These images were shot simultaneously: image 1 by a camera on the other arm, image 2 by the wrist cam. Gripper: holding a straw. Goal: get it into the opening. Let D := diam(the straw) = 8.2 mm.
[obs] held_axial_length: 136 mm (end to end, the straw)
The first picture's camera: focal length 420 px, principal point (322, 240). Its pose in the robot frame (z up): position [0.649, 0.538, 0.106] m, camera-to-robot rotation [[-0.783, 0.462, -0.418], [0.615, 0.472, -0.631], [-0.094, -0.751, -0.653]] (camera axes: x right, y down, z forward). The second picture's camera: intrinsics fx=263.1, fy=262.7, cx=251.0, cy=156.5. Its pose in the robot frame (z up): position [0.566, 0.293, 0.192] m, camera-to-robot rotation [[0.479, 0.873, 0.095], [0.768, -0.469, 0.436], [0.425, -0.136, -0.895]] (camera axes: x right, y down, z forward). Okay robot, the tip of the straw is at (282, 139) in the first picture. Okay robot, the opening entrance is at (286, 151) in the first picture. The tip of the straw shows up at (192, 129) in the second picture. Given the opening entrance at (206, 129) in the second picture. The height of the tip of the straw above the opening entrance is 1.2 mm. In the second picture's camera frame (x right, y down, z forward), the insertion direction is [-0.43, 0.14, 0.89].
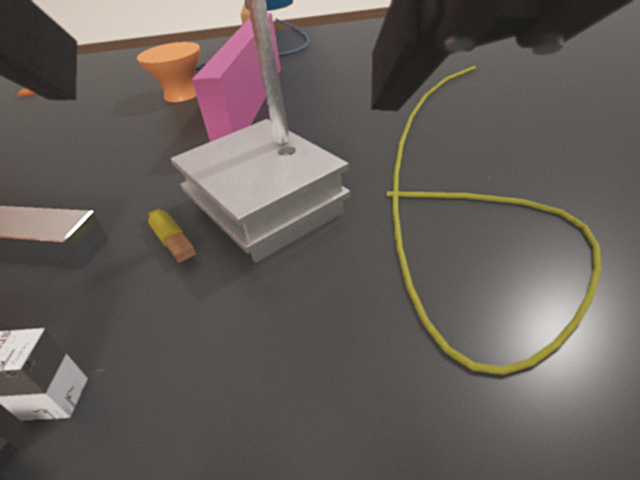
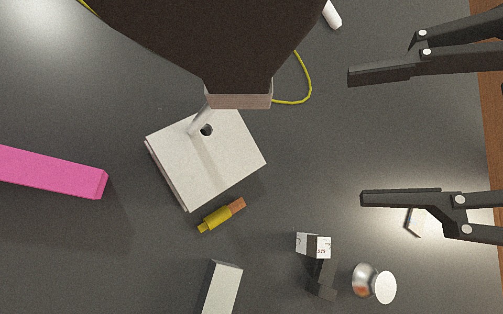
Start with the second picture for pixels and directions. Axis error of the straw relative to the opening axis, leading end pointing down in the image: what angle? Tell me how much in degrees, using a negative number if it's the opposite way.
-1
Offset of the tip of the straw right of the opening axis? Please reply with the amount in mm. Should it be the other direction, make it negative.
-11
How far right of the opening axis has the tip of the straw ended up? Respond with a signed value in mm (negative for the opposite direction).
-11
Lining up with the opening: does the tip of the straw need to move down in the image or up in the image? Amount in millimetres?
up, 2 mm
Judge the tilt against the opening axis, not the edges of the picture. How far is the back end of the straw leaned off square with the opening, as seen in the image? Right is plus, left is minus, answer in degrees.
-2°
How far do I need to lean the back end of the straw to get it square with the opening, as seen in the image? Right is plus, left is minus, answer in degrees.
2°
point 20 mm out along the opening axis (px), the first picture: (280, 115)
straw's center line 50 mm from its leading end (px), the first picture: (263, 41)
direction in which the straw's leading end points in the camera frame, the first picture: [0.12, 0.77, 0.63]
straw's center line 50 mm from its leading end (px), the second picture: (208, 111)
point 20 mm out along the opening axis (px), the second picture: (214, 123)
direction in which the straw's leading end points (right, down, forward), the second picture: [-0.39, 0.12, 0.91]
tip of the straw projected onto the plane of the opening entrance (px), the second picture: (191, 130)
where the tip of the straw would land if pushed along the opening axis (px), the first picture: (282, 141)
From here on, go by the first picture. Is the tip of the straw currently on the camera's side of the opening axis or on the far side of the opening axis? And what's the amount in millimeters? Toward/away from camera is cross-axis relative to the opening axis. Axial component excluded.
far side, 11 mm
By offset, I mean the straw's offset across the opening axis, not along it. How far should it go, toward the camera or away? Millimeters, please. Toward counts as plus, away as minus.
+11 mm
